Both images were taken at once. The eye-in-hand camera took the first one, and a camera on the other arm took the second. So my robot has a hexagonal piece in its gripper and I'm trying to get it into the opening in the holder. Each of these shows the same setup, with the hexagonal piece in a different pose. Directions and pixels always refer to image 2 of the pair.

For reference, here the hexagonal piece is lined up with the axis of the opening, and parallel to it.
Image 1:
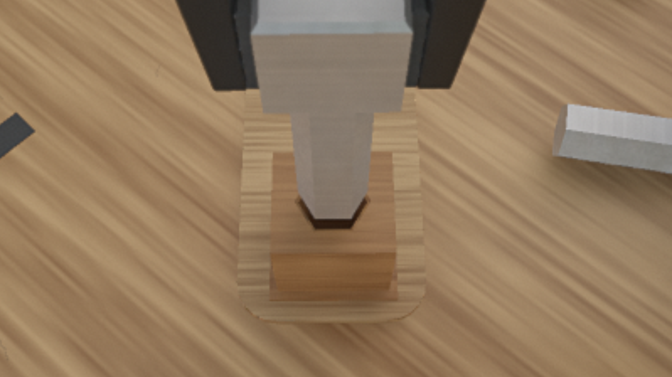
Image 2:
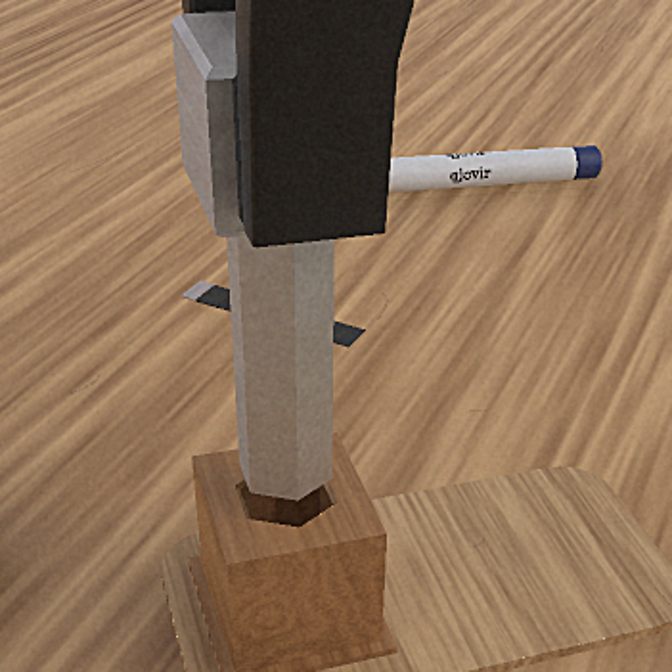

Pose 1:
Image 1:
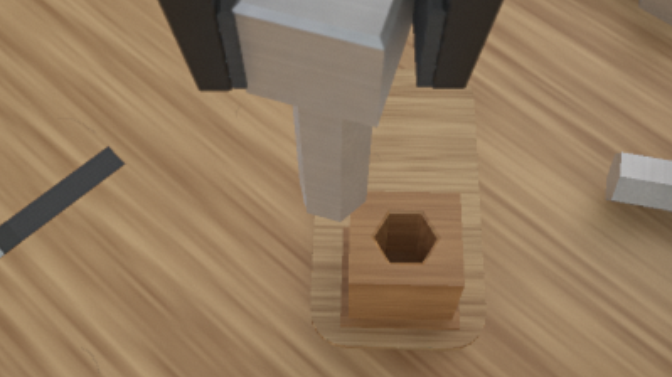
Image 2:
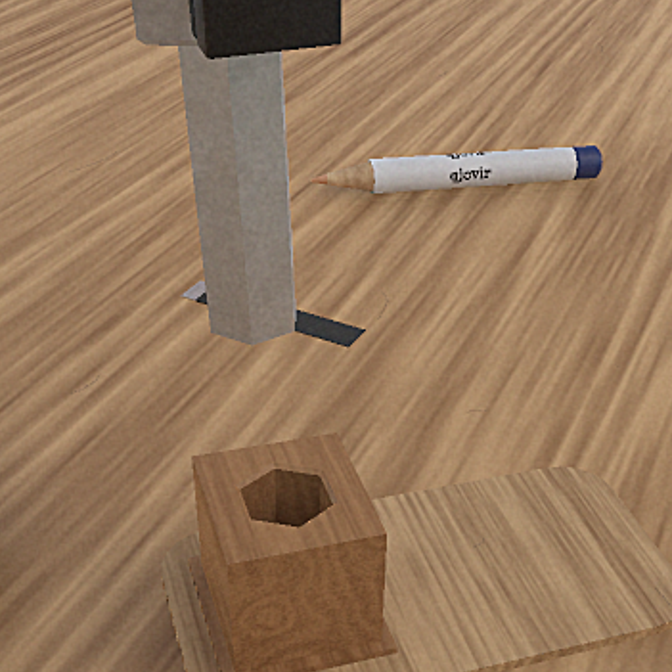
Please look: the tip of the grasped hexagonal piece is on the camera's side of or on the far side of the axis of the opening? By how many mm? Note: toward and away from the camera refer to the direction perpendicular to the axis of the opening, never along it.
16.1 mm to the far side
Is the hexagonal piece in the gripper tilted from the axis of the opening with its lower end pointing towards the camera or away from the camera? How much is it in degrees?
1 degree away
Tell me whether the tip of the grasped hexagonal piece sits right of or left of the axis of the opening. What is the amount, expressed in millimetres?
4.0 mm left
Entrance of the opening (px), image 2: (286, 493)
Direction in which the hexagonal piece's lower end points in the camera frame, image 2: [-0.03, 0.75, 0.66]

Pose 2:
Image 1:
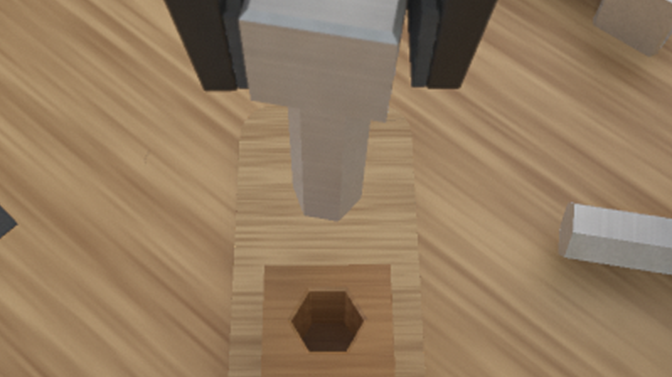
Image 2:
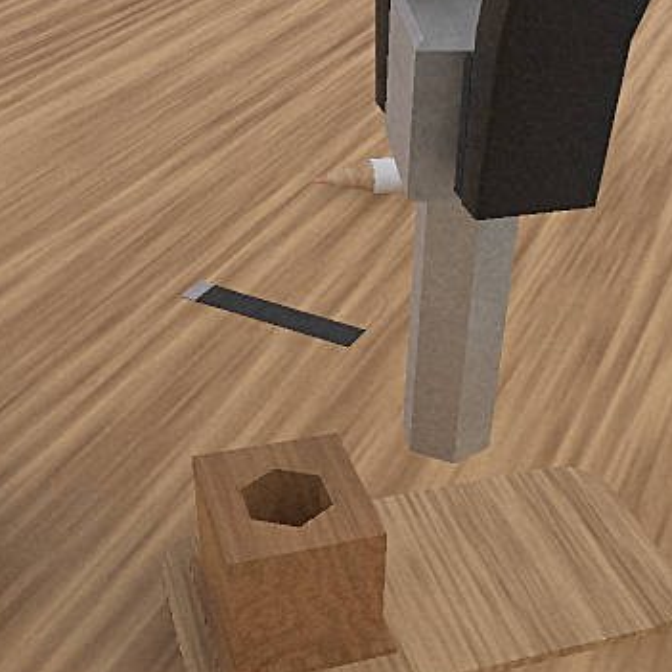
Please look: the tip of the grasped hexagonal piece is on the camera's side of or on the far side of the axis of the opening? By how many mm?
8.3 mm to the far side
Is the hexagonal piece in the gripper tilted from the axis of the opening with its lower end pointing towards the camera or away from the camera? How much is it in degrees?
1 degree away
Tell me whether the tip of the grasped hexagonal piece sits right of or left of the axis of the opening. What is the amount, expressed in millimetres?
24.4 mm right
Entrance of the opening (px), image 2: (286, 493)
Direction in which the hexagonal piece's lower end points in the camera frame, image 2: [-0.06, 0.75, 0.66]

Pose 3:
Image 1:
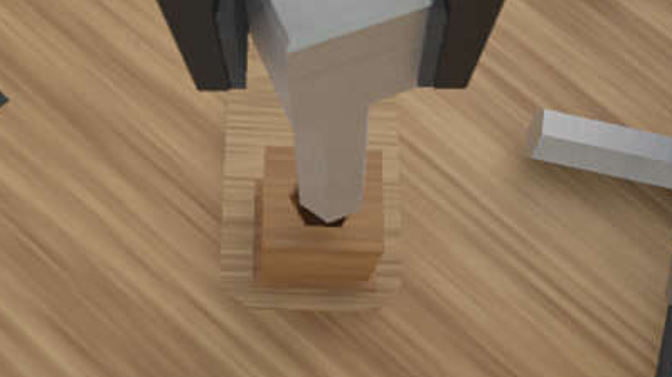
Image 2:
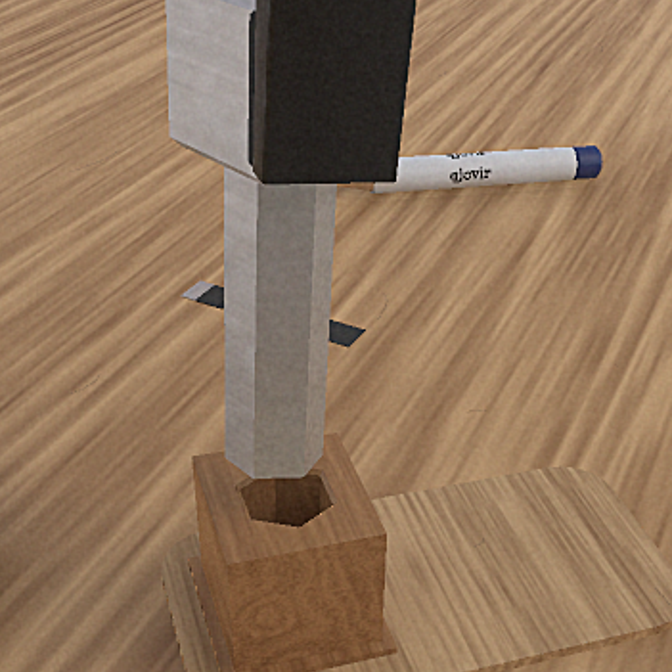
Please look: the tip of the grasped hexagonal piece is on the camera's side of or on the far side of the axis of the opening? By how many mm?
1.4 mm to the camera's side
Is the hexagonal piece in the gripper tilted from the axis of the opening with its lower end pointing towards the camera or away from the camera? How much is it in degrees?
7 degrees towards
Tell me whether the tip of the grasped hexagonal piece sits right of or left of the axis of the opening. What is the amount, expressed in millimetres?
1.6 mm left
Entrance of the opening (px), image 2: (286, 493)
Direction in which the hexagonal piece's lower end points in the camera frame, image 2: [-0.09, 0.84, 0.53]

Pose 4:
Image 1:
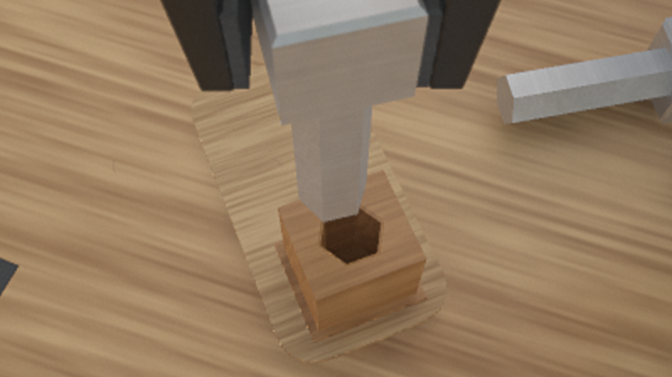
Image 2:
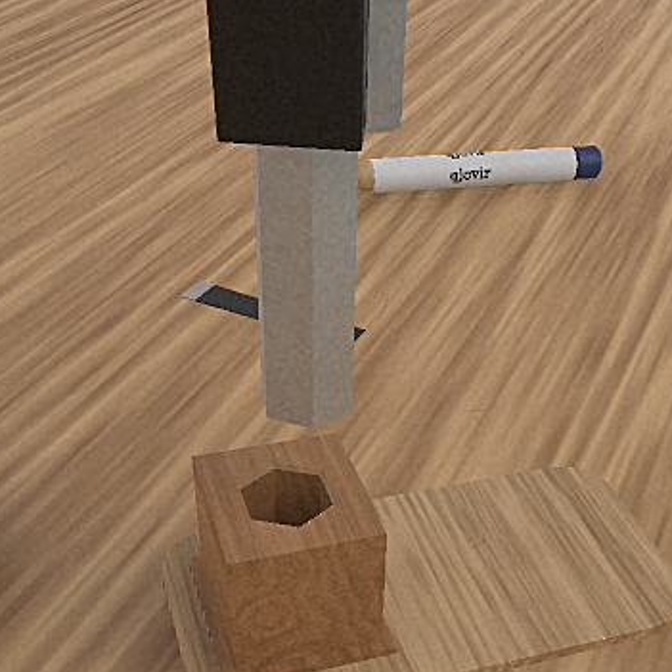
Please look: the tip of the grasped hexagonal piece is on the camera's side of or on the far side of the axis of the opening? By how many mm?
3.7 mm to the far side
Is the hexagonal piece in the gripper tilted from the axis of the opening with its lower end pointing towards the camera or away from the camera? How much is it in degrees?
0 degrees
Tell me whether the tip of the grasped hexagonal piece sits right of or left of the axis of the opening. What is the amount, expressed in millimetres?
3.3 mm right
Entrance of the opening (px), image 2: (286, 493)
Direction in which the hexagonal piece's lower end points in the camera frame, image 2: [-0.06, 0.77, 0.64]

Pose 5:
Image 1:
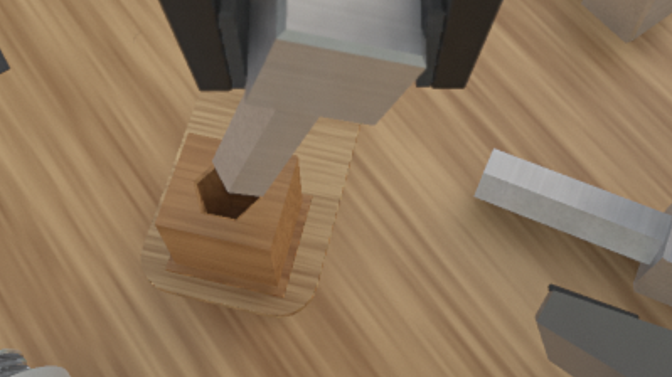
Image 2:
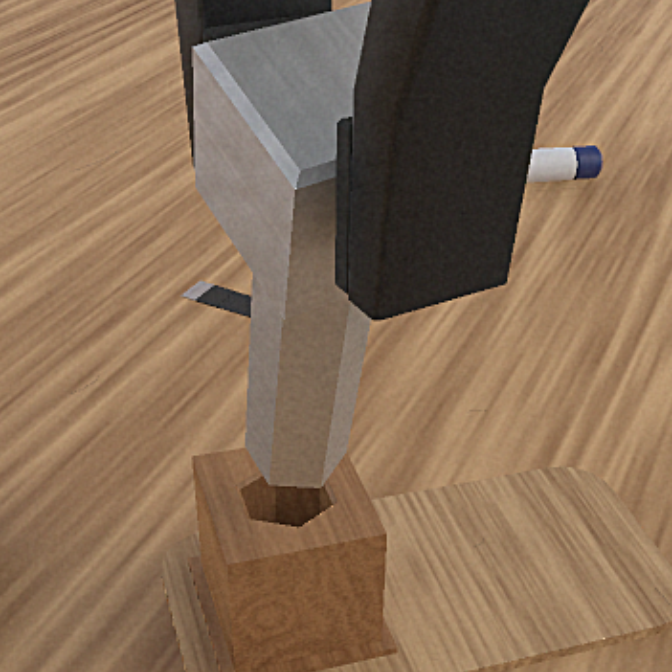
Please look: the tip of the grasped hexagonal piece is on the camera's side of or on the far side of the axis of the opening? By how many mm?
5.6 mm to the camera's side
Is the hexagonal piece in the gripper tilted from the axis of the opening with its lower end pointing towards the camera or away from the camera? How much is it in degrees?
20 degrees away
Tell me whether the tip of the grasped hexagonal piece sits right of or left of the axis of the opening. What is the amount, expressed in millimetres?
1.6 mm right
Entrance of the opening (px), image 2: (286, 493)
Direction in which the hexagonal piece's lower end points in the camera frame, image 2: [-0.16, 0.51, 0.85]
